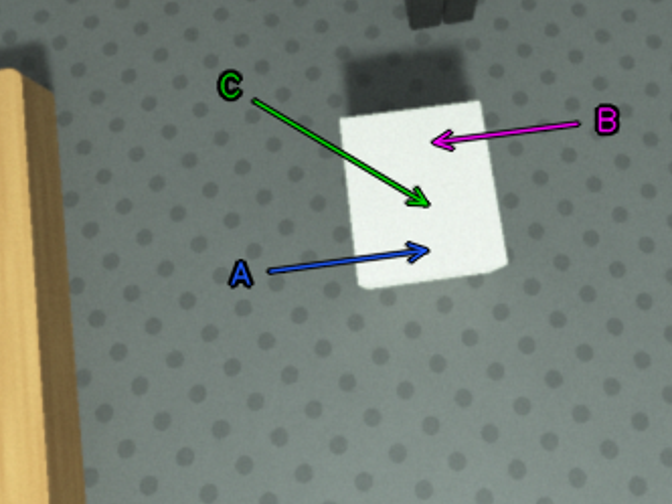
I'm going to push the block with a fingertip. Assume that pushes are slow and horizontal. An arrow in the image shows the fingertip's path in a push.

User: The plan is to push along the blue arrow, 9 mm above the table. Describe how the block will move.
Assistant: It slides, and turns counterclockwise by about 30° (seen from above).

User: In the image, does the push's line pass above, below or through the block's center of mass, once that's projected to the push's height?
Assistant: Below it
